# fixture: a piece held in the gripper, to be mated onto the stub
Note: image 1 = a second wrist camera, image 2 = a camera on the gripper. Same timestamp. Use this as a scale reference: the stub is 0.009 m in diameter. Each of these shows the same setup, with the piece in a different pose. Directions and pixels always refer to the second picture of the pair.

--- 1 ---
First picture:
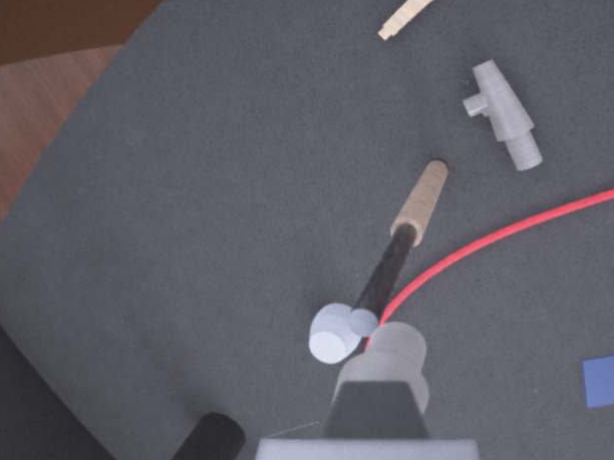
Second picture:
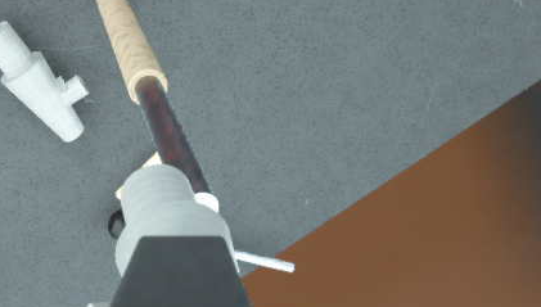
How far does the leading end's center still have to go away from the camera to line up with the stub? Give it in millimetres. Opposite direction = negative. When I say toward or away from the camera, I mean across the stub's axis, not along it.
8.4

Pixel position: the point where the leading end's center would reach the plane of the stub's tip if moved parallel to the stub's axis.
(155, 193)

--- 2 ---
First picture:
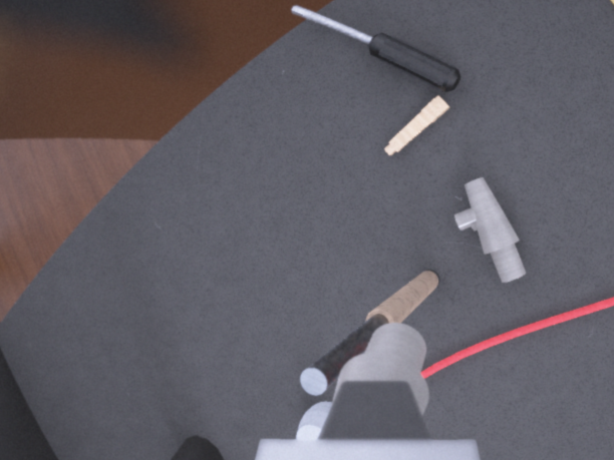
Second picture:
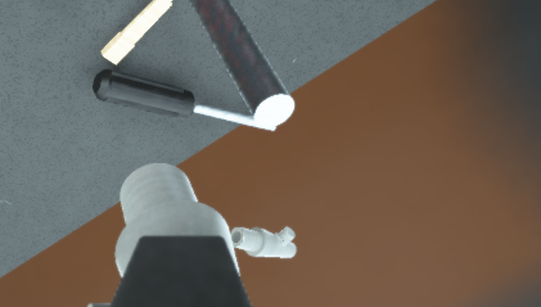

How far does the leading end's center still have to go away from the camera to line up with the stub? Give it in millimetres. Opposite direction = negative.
-5.1

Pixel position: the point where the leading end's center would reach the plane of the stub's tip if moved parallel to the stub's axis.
(152, 185)

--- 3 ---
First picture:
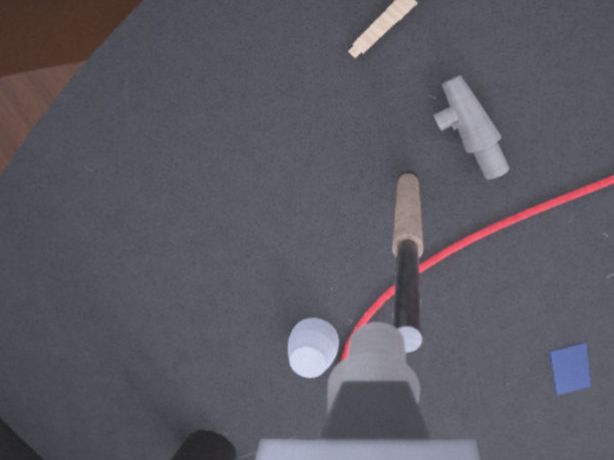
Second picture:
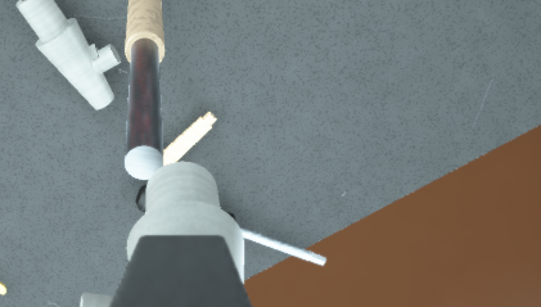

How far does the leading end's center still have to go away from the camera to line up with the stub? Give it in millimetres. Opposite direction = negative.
-2.8

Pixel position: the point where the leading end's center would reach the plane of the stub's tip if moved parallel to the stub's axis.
(179, 172)

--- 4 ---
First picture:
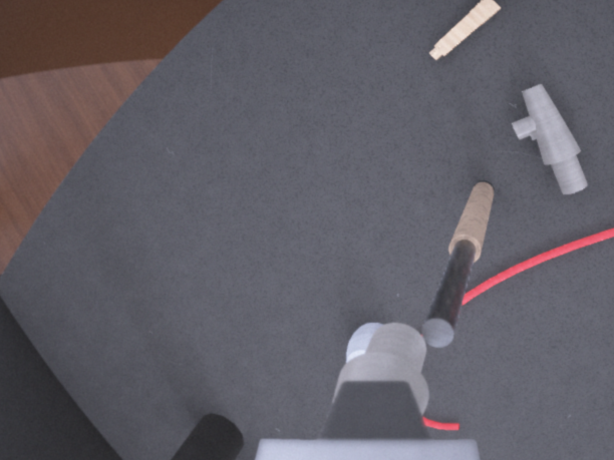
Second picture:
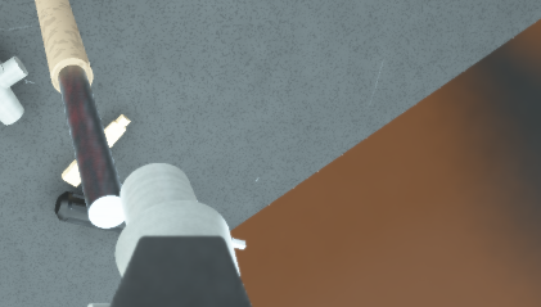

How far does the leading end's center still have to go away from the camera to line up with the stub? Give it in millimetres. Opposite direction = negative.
2.6

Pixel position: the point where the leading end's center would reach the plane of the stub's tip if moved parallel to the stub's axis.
(153, 187)

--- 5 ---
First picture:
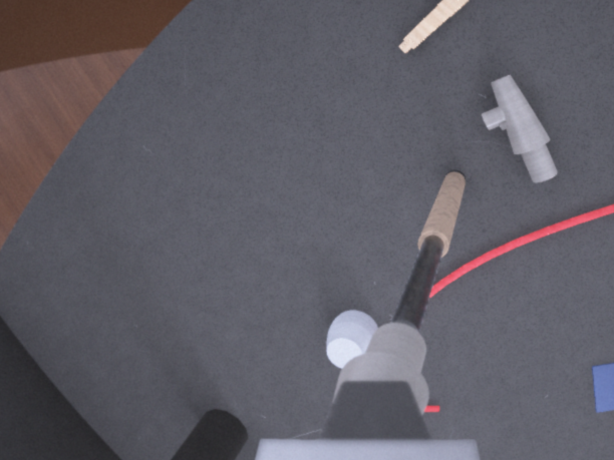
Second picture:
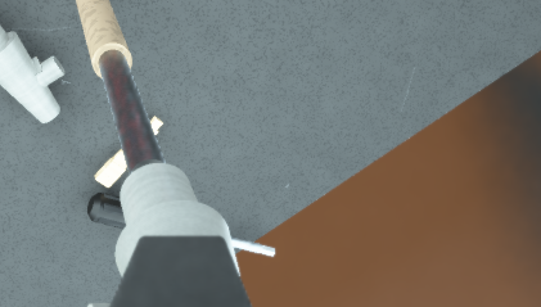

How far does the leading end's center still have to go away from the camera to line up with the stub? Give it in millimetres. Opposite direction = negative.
0.0

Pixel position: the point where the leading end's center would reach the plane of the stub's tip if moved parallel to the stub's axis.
(149, 175)
